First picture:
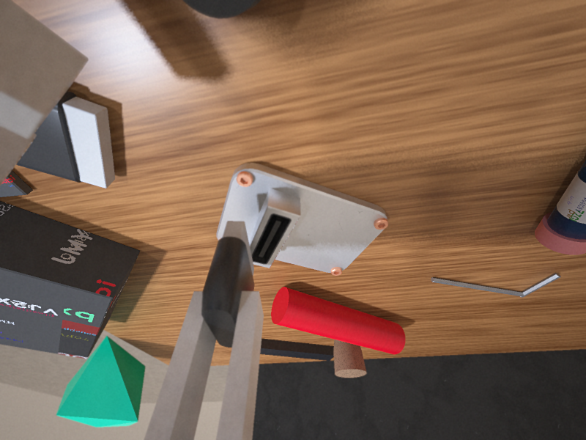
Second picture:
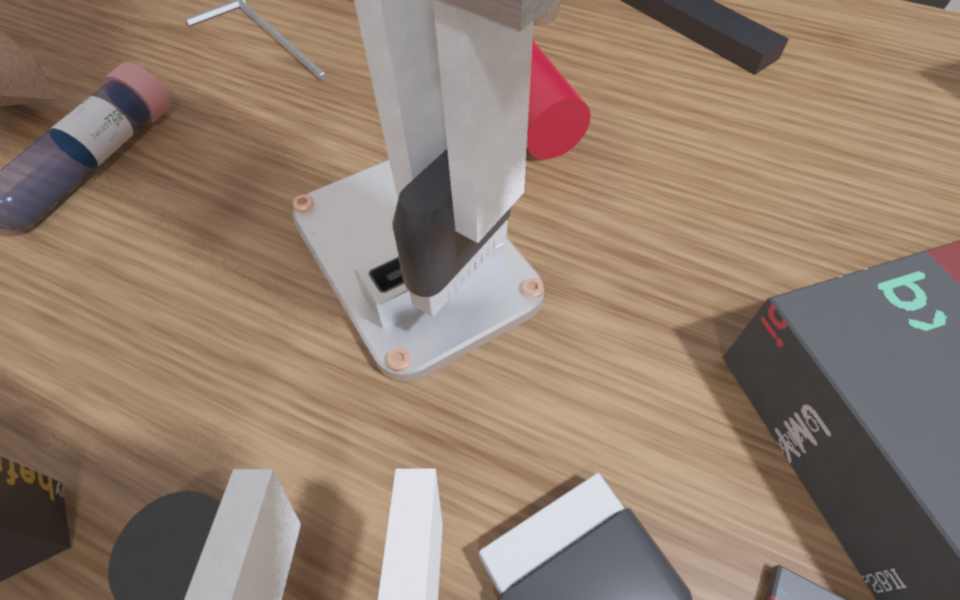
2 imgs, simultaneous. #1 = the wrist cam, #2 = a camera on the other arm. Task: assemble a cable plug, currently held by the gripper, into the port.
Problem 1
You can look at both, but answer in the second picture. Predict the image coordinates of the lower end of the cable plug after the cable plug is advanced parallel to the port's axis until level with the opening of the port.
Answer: (461, 277)
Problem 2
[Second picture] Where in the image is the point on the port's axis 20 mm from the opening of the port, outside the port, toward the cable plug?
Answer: (424, 207)
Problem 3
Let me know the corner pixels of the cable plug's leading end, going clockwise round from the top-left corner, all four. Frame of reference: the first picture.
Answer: (226, 220), (244, 220), (254, 269), (239, 269)
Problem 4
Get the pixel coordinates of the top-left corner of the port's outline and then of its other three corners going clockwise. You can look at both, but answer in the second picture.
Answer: (369, 272), (474, 222), (489, 240), (382, 292)
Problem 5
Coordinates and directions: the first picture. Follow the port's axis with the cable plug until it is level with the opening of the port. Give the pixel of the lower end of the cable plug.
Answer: (243, 240)
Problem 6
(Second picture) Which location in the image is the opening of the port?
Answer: (430, 255)
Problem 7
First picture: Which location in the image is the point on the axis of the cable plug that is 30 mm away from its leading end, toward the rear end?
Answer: (228, 310)
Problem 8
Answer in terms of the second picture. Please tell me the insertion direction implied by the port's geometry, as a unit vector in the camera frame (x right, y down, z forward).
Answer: [0.00, 0.55, 0.84]
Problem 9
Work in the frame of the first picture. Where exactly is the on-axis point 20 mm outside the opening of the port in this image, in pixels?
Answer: (264, 278)
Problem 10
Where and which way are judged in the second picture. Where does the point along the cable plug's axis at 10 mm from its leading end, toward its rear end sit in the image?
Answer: (459, 244)
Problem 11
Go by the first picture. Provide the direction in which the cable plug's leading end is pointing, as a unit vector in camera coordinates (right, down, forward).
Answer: [0.01, -0.70, 0.72]
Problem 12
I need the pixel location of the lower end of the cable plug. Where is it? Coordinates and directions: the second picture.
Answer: (461, 268)
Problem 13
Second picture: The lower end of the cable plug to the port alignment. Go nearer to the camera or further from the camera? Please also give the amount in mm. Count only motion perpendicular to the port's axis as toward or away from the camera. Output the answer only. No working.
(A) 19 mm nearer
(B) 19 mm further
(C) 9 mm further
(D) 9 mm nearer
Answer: C
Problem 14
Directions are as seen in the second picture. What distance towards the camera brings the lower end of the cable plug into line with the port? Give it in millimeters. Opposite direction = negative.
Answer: -9
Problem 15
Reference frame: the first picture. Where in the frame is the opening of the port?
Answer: (268, 241)
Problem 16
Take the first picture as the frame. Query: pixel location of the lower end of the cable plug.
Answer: (241, 247)
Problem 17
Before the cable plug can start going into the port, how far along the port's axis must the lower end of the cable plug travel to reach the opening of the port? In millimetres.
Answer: 4 mm
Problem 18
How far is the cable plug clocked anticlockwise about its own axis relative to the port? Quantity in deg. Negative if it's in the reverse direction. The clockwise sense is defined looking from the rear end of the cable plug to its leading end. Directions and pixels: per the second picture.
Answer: 22.3
